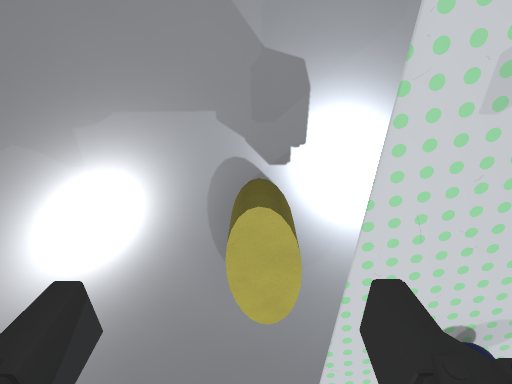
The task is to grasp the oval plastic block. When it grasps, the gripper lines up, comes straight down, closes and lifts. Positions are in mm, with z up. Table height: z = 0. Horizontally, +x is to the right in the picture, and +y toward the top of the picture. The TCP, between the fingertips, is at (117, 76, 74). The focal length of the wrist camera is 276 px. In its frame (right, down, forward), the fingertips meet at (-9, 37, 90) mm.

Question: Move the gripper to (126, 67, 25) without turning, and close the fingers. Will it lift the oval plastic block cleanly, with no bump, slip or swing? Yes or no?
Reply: Yes

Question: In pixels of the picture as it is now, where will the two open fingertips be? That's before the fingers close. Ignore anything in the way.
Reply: (168, 236) and (344, 234)

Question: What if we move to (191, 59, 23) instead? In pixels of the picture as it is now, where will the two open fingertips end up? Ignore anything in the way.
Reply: (296, 245) and (467, 244)

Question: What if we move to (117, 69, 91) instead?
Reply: (70, 371) and (380, 371)

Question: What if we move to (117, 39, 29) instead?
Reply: (157, 282) and (321, 281)

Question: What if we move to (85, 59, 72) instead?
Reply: (20, 332) and (264, 331)
